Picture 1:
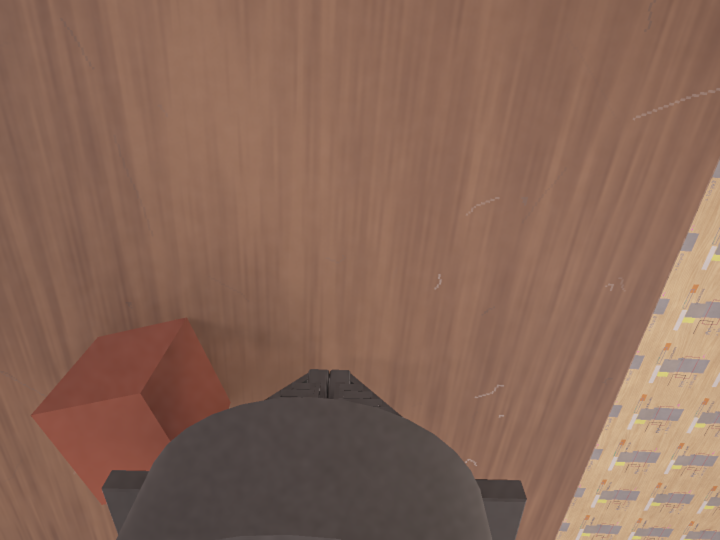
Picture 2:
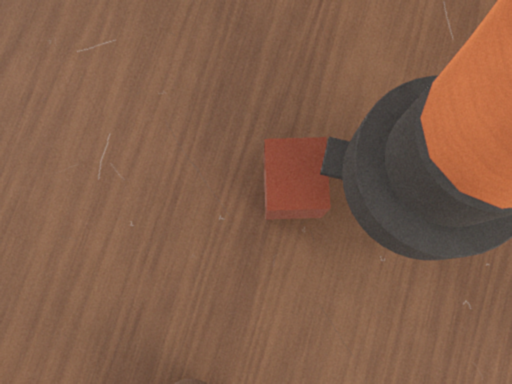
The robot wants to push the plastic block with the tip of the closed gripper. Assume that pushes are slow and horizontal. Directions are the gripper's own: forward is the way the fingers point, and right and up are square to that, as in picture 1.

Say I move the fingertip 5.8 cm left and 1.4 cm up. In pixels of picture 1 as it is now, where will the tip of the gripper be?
[150, 340]

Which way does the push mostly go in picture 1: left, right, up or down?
left

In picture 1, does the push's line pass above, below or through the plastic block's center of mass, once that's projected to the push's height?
Above it

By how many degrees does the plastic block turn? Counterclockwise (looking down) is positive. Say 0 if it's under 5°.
48
